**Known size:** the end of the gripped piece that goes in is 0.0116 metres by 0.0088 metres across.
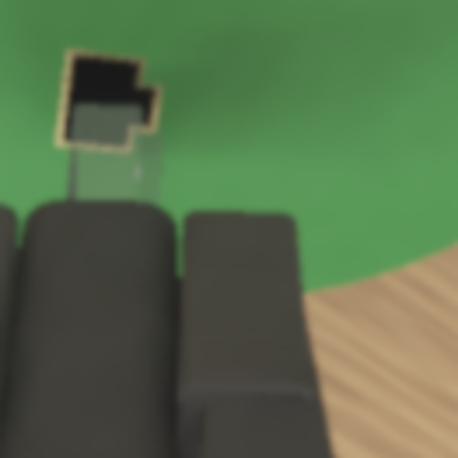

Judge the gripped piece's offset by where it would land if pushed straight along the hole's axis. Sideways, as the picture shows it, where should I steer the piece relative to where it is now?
Further left
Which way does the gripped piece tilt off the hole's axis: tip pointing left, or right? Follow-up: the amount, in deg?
0°
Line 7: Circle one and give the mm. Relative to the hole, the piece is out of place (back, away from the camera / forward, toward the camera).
Back, away from the camera, 1.6 mm
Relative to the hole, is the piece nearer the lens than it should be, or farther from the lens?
Farther
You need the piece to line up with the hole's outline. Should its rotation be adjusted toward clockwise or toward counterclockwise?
It should be adjusted toward clockwise.
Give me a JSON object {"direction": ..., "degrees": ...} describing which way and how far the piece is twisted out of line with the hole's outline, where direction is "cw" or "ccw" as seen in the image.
{"direction": "ccw", "degrees": 7}
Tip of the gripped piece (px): (108, 148)
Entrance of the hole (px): (99, 102)
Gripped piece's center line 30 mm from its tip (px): (93, 377)
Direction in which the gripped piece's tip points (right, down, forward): [-0.02, -0.66, 0.75]
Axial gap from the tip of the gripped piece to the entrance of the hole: 5.2 mm
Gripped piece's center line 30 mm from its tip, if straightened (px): (93, 377)
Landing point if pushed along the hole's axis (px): (110, 115)
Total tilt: 0°
